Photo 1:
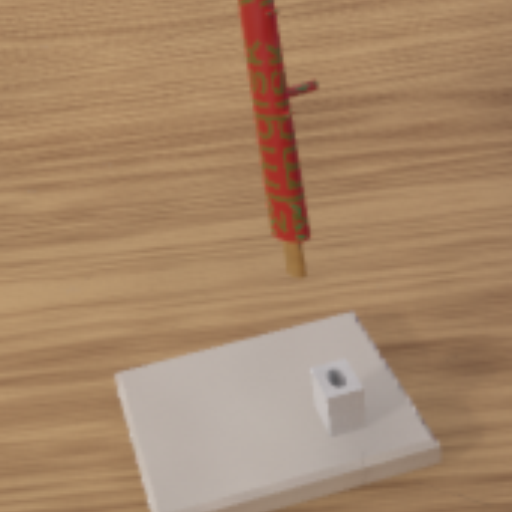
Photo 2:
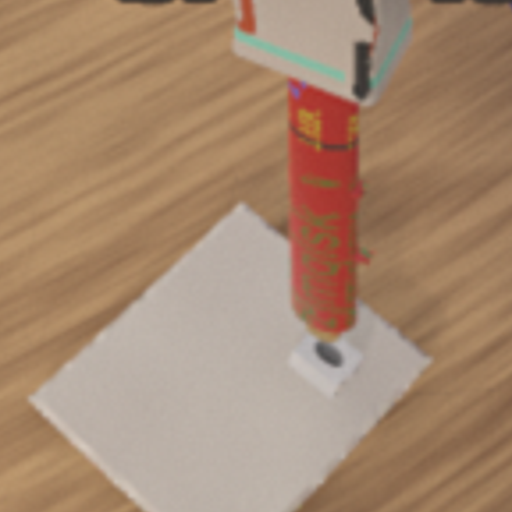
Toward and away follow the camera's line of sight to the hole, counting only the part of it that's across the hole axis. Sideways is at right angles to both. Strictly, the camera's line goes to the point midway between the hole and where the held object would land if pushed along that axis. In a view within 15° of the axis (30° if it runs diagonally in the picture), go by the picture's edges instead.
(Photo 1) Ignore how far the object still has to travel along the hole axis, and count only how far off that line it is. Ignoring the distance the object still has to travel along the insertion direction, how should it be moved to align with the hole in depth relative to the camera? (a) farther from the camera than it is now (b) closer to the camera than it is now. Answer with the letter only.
a

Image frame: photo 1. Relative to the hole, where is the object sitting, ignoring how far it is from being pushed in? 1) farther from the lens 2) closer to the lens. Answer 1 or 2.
2

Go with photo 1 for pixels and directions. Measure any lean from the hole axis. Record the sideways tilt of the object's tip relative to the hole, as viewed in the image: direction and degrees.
Right, 2°

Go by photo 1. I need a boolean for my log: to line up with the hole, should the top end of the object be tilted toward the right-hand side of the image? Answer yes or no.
yes

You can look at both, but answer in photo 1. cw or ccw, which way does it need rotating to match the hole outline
cw

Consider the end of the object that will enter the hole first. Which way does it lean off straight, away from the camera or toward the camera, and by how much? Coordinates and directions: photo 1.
Toward the camera, 8°

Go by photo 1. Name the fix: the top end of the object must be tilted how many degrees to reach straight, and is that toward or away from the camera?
8 degrees toward the camera

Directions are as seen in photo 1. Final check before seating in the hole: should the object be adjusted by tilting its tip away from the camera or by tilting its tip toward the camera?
It should be adjusted by tilting its tip 8° away from the camera.

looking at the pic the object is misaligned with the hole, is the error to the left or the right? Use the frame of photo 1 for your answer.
to the left

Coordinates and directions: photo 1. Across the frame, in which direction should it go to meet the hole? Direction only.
right

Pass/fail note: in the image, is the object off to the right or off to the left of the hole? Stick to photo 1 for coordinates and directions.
Off to the left
